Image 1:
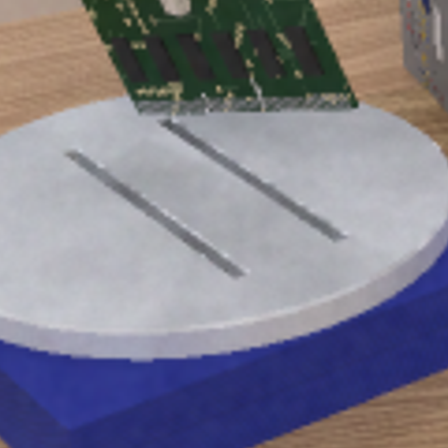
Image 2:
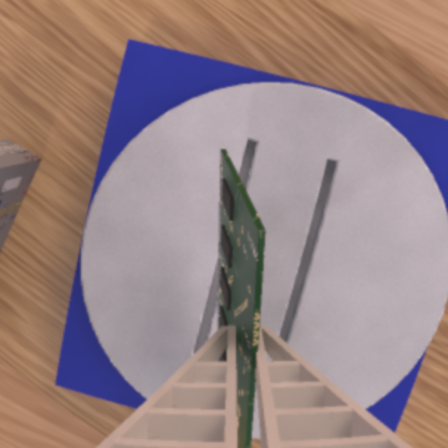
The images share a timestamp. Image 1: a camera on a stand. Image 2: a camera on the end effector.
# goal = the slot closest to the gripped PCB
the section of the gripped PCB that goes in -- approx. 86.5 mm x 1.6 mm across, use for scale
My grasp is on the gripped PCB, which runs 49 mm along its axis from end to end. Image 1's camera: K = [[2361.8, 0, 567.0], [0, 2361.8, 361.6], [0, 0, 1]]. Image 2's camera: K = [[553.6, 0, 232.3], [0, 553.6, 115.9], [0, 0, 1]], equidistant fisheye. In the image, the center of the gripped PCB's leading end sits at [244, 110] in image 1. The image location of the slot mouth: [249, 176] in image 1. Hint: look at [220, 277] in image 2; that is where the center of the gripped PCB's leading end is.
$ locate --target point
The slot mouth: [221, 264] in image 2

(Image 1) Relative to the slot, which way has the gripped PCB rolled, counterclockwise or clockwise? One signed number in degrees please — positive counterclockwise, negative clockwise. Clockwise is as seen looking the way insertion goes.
14
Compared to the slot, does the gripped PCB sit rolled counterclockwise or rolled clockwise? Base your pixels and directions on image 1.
counterclockwise
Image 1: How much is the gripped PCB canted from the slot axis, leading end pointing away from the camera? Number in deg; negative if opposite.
-6
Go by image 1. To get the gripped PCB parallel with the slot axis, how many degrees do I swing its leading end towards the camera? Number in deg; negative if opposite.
-6
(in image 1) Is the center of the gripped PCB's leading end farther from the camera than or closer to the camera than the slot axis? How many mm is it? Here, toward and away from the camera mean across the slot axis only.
closer, 0.5 mm
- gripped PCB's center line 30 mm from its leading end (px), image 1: [192, 4]
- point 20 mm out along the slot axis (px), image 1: [241, 104]
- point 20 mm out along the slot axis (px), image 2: [220, 281]
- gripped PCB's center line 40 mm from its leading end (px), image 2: [245, 361]
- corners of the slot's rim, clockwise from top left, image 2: [247, 140], [257, 142], [197, 374], [188, 372]
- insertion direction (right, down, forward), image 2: [0.00, 0.00, 1.00]
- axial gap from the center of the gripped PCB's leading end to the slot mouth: 18.4 mm
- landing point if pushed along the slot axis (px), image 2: [221, 262]
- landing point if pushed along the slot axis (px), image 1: [251, 176]
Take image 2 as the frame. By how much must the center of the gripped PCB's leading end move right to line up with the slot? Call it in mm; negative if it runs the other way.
0.1
